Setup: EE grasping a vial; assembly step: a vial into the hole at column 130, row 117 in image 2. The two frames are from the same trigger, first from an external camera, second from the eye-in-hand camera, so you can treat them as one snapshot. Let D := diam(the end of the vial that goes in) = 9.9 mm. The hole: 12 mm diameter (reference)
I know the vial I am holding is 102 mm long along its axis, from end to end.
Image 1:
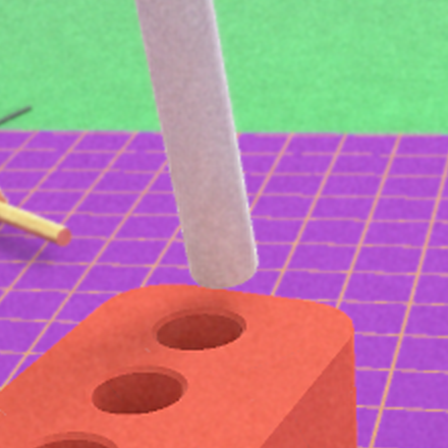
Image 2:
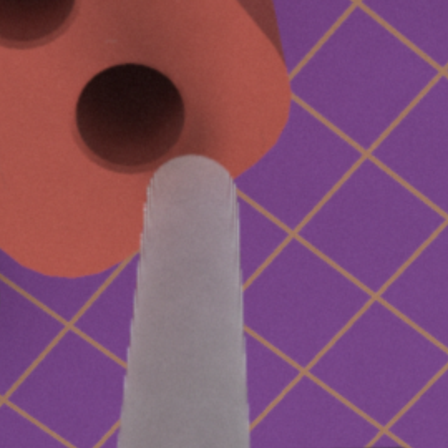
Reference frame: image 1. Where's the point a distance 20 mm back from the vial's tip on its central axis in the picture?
[201, 146]
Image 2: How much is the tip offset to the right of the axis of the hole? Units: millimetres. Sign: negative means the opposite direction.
7
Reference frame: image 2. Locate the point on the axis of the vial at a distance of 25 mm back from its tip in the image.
[189, 268]
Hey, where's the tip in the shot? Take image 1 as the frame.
[225, 273]
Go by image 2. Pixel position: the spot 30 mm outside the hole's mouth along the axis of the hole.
[128, 230]
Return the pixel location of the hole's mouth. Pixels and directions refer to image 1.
[198, 328]
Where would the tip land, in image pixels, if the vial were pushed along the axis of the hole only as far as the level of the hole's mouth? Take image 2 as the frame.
[191, 182]
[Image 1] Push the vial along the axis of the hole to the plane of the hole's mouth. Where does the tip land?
[227, 298]
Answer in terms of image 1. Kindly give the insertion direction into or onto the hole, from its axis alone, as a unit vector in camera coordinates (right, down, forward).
[0.07, 0.88, 0.46]
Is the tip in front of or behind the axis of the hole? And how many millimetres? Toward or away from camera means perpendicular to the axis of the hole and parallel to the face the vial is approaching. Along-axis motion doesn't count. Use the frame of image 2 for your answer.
8 mm behind
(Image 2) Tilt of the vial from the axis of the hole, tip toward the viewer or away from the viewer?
Away
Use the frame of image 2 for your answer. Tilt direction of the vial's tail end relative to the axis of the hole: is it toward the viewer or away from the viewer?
Toward
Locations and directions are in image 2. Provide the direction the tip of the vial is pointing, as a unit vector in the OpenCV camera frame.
[0.02, -0.28, 0.96]
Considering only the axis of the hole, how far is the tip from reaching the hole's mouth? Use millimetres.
4 mm
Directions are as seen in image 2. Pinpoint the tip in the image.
[191, 196]
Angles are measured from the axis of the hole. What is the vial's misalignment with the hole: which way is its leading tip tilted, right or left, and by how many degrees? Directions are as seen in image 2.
Right, 1.7 degrees
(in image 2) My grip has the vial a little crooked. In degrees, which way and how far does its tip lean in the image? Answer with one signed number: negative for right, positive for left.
-1.7°
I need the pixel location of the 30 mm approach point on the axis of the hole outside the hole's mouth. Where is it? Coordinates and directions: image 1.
[181, 121]
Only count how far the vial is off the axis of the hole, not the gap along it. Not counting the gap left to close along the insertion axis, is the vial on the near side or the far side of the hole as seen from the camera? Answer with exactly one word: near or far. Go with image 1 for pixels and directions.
far
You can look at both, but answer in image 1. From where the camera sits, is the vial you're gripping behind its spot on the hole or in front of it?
Behind
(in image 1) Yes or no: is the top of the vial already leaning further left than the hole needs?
yes
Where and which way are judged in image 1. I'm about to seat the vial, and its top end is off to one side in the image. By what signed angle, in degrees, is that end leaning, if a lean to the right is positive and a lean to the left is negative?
-5.8°
